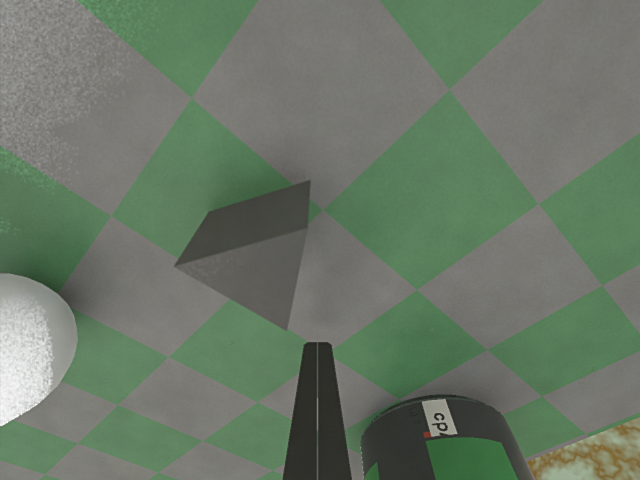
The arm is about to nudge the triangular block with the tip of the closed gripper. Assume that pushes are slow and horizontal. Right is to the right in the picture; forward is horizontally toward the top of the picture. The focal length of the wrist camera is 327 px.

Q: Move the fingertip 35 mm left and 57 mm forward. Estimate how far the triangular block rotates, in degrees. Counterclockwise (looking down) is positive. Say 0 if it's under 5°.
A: -14

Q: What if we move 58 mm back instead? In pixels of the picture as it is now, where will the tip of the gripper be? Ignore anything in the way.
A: (318, 431)

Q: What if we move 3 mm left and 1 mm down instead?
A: (311, 345)
